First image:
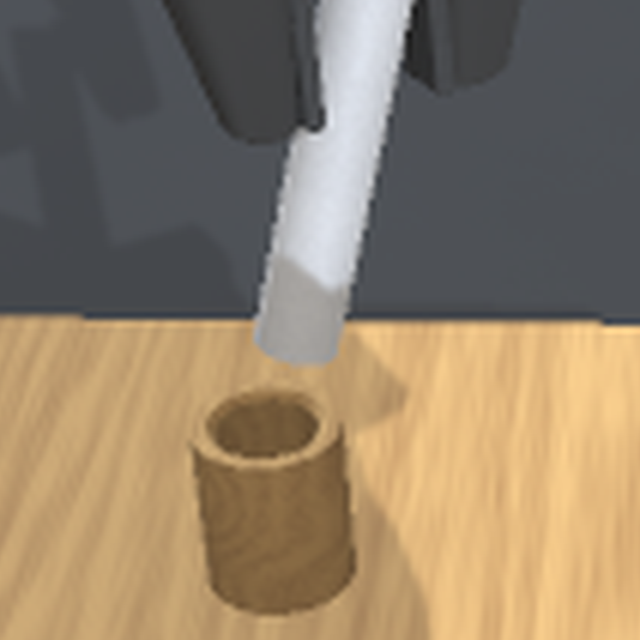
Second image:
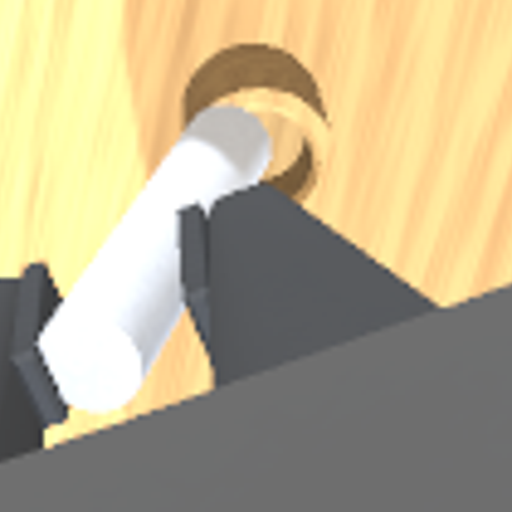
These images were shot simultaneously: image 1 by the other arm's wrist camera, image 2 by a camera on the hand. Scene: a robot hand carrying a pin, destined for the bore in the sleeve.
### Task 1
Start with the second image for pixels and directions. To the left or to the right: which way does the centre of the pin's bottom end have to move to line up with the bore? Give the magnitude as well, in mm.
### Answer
right, 2.5 mm
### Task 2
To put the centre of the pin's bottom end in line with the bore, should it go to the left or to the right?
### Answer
right
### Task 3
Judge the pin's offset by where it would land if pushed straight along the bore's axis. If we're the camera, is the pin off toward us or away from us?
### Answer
toward us
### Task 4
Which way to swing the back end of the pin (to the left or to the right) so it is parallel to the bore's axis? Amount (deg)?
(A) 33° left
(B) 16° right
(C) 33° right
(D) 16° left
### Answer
B
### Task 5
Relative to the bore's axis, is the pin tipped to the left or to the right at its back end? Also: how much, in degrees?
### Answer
left, 16°
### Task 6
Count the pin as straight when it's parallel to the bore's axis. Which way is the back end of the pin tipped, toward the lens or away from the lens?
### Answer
Away from the lens
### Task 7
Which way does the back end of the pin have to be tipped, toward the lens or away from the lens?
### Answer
Toward the lens
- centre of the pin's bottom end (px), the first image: x=295, y=346
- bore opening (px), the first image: x=265, y=423
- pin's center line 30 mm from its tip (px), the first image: x=362, y=16
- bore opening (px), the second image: x=259, y=162
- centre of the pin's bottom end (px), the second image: x=228, y=145
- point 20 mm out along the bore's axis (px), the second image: x=271, y=241
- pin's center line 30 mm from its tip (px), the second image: x=119, y=316
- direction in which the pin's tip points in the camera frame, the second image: [0.30, -0.44, 0.84]
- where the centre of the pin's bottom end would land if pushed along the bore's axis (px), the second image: x=224, y=107
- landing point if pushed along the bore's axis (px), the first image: x=306, y=452
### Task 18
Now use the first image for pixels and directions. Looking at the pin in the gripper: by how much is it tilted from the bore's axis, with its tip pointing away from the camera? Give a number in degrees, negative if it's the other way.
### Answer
-6
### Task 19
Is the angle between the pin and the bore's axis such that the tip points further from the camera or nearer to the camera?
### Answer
nearer
